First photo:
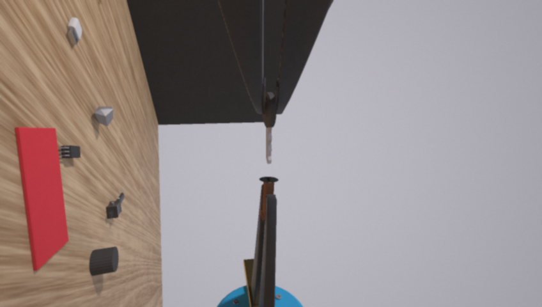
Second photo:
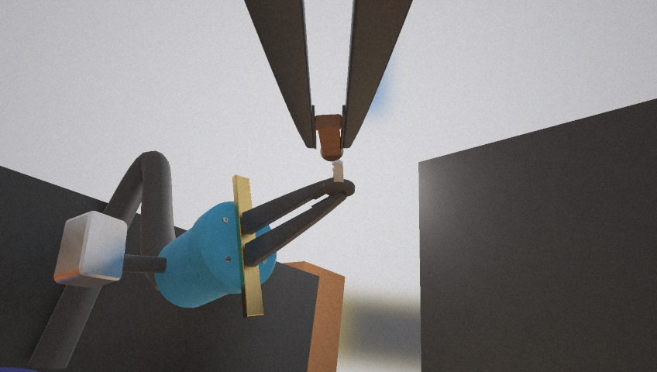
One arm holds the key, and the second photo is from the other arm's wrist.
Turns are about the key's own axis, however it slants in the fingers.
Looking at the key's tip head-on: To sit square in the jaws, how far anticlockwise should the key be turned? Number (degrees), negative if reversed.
16.0
